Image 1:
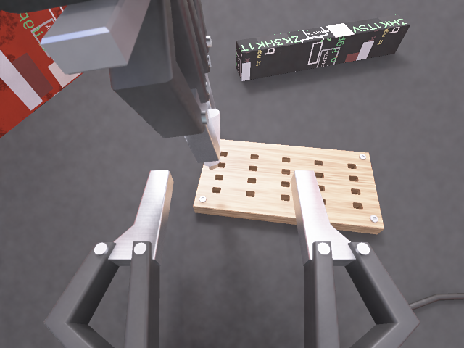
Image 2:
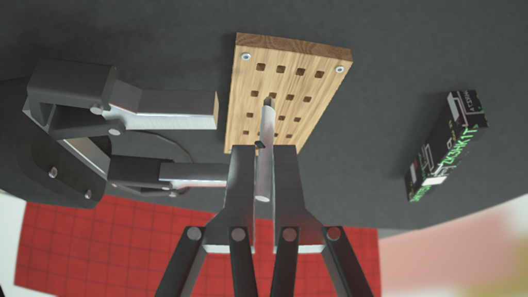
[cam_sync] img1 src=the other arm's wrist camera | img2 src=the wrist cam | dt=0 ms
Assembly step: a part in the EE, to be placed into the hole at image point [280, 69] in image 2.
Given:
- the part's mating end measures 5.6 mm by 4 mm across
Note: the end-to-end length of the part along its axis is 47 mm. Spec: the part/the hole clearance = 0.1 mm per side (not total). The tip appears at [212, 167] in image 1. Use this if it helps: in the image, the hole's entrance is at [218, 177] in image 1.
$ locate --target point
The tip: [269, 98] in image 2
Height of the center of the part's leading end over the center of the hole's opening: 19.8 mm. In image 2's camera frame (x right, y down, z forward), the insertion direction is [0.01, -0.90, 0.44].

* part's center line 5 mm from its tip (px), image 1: [212, 163]
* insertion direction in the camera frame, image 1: [0.02, 0.55, 0.84]
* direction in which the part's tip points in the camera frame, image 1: [-0.03, 0.49, 0.87]
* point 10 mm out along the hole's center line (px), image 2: [281, 84]
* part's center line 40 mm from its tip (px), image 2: [263, 183]
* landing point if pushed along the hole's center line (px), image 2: [269, 66]
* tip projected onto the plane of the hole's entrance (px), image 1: [215, 184]

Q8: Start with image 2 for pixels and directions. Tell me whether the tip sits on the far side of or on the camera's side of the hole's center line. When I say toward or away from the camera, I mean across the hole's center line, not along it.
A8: camera's side

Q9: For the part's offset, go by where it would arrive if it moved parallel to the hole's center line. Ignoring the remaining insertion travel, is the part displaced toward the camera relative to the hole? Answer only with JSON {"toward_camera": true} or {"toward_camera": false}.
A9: {"toward_camera": true}

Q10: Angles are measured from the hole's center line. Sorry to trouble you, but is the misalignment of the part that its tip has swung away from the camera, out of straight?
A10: No

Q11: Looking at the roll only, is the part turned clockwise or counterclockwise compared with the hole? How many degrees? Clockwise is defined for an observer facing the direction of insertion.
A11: Hard to tell from this view: probably between 5 deg counterclockwise and 34 deg counterclockwise. I'd look again from closer, or from another side.

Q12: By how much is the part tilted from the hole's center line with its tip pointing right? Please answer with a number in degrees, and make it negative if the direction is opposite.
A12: 4

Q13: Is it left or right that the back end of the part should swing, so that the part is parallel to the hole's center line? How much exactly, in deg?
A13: right, 4 deg

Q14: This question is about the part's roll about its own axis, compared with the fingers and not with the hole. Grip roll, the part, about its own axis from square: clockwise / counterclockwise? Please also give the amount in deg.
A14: Can't tell exactly from this view: probably between 3 deg clockwise and 26 deg counterclockwise. I'd look again from closer, or from another side.

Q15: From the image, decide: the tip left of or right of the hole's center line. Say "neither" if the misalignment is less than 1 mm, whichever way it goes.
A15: left
